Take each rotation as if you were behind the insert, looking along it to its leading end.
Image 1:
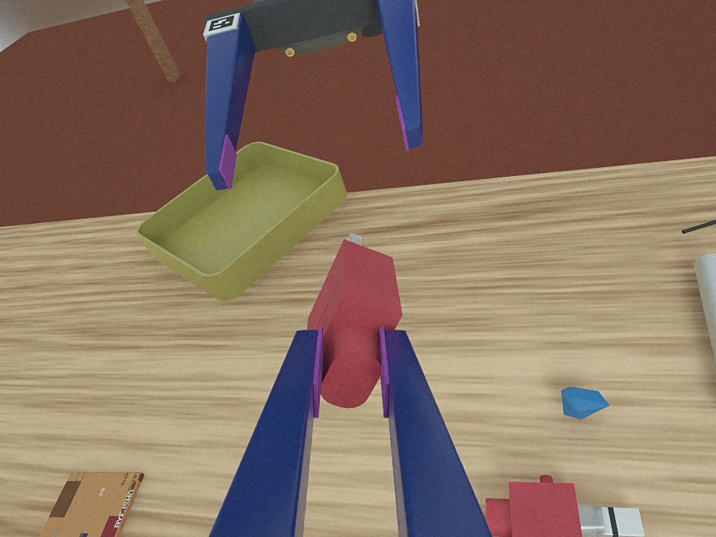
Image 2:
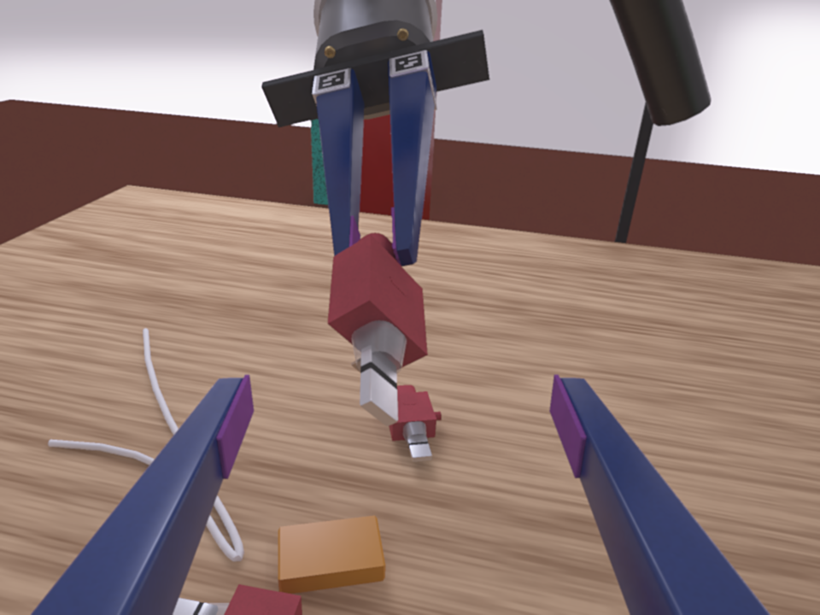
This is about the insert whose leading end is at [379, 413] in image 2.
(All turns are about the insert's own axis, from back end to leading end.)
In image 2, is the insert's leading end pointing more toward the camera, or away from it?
toward

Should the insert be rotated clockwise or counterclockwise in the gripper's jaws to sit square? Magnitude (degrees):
counterclockwise, 23 degrees
